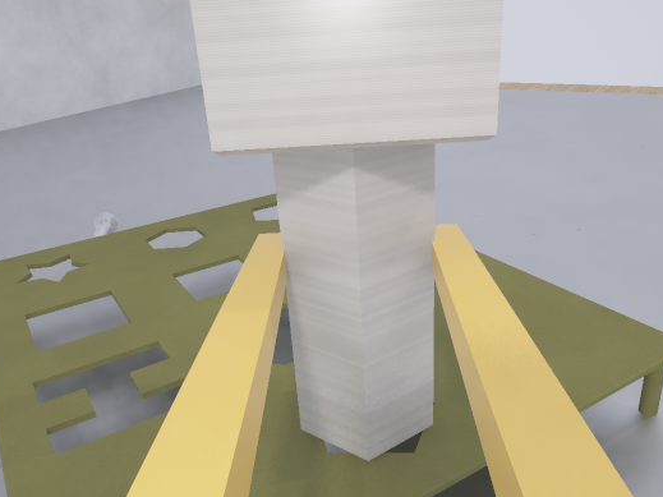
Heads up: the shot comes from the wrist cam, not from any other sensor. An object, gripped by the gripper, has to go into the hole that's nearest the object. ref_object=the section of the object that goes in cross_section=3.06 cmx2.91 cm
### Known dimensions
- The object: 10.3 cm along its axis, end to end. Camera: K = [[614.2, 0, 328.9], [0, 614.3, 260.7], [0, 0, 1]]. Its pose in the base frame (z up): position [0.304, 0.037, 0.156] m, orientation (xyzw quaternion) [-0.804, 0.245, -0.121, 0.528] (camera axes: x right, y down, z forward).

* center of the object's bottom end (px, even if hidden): (366, 417)
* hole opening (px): (371, 414)
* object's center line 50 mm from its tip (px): (356, 222)
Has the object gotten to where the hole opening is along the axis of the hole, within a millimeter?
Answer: yes
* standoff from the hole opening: 0 mm
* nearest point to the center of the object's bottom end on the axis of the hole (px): (371, 414)
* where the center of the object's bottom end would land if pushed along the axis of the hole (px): (366, 417)
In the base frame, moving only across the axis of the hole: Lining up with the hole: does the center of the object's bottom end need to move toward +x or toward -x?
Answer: +x
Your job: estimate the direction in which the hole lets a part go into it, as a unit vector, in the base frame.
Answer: [0.00, 0.00, -1.00]
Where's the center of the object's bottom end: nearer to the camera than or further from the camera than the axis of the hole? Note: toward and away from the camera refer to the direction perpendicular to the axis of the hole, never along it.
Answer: nearer
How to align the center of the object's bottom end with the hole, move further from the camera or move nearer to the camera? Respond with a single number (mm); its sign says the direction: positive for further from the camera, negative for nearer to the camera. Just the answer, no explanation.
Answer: 1
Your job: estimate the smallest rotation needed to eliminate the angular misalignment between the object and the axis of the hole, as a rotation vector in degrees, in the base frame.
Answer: [0, 0, 0]
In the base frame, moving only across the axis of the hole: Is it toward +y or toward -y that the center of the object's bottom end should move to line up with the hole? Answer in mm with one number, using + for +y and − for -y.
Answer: 0
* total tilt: 0°
